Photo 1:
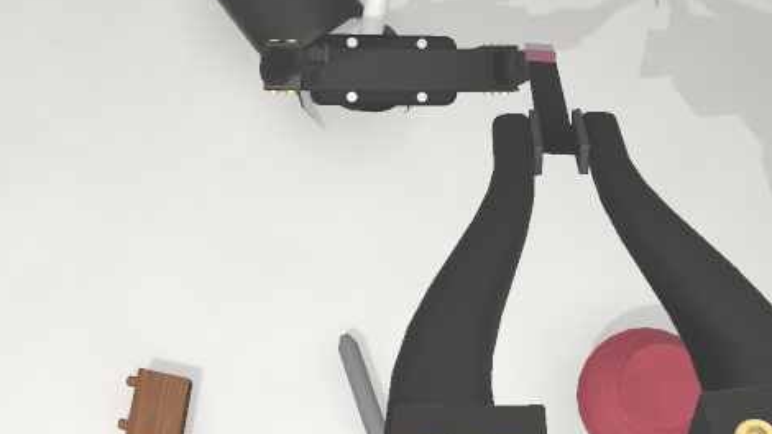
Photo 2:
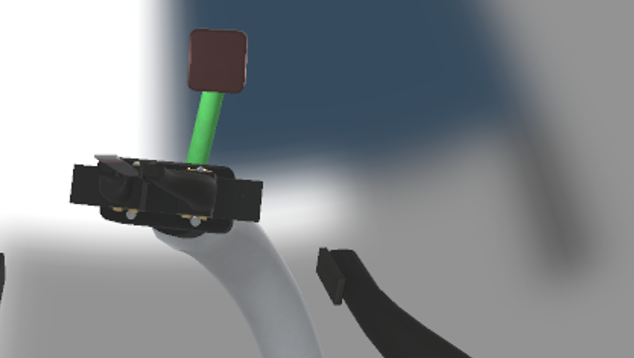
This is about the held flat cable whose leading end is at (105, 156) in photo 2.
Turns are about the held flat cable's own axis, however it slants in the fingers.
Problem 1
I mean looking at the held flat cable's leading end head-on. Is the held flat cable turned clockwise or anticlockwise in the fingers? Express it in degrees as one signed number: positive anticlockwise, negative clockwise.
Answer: 4

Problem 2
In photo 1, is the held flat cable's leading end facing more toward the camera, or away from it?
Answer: Away

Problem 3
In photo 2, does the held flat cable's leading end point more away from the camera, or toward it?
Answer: Toward

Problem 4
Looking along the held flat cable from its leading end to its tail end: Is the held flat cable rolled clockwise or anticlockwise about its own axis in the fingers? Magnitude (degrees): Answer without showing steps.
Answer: 4° anticlockwise
